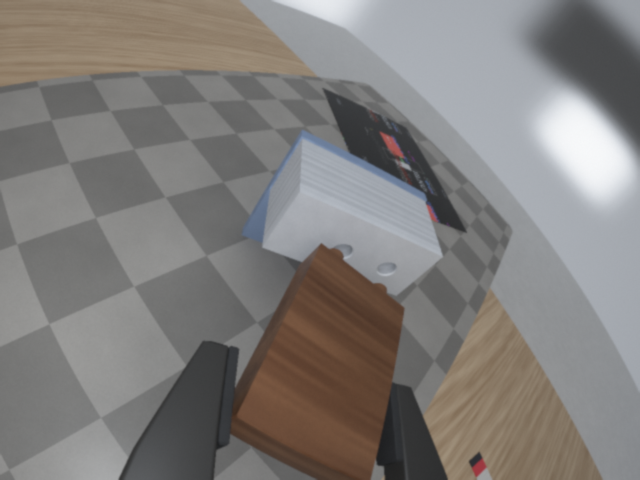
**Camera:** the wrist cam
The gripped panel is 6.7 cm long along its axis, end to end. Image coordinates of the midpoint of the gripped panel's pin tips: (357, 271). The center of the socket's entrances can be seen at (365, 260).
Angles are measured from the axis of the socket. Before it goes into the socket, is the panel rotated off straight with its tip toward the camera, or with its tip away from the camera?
It's rotated with its tip away from the camera.

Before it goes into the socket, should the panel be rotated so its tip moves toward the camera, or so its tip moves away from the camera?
It should be rotated so its tip moves toward the camera.

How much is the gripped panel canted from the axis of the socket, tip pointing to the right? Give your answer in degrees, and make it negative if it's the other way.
15

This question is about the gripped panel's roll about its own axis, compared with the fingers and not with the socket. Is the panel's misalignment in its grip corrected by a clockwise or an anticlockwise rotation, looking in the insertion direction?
Anticlockwise

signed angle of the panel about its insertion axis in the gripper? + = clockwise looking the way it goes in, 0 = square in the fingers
+4°

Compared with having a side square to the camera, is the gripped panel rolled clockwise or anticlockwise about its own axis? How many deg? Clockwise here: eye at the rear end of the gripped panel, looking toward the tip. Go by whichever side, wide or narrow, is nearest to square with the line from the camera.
clockwise, 26 degrees

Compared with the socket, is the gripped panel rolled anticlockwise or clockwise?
clockwise

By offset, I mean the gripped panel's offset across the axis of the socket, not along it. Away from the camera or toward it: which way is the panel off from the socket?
toward

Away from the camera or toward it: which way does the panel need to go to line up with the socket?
away
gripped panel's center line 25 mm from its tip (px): (340, 325)
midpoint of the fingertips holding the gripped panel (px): (313, 373)
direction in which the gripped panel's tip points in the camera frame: [0.29, -0.56, 0.77]
